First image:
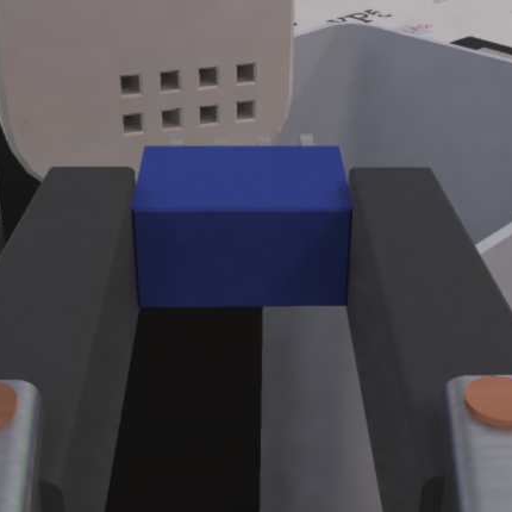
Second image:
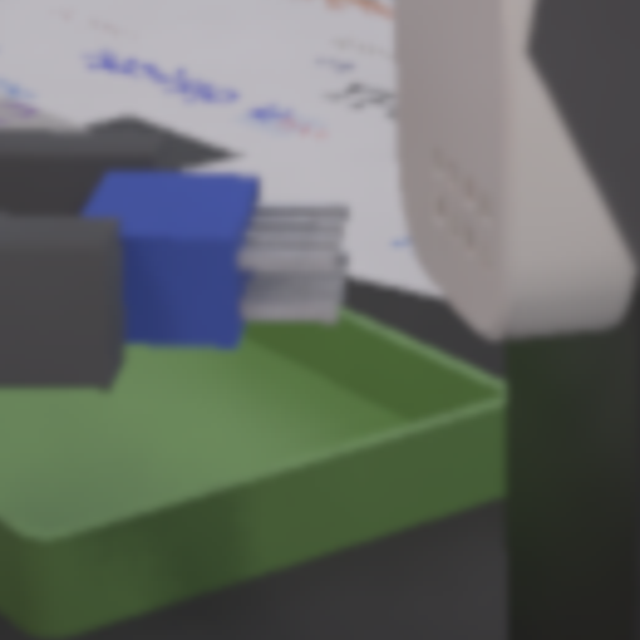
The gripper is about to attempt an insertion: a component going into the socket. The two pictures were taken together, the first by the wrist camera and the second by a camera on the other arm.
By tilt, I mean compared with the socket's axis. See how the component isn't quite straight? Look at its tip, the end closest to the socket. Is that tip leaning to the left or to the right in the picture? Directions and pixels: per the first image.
Right

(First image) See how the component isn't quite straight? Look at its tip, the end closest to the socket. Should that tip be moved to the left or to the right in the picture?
Left

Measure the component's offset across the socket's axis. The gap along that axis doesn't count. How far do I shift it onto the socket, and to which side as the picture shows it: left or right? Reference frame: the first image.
2.5 mm to the left

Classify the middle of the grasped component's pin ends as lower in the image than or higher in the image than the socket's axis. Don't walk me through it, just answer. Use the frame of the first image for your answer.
Lower

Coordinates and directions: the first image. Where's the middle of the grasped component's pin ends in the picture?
(242, 159)

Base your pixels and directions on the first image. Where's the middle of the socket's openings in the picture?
(190, 99)

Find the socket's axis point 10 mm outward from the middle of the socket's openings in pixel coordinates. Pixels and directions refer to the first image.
(214, 126)

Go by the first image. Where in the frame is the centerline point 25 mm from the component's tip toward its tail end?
(242, 257)

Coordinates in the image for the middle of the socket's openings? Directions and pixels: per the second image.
(460, 207)

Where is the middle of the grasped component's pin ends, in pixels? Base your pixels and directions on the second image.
(342, 260)

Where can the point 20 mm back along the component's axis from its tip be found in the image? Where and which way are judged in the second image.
(143, 255)

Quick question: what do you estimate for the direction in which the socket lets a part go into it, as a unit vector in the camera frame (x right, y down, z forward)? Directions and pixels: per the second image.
[0.99, -0.09, 0.08]

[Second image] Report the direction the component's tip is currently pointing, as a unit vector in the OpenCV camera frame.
[0.97, 0.00, -0.24]

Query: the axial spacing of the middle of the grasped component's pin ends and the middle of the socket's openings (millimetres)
12.8 mm

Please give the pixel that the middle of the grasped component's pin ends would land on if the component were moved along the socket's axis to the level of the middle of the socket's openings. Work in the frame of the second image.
(468, 248)

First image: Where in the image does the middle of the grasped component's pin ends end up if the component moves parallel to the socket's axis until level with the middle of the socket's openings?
(209, 122)
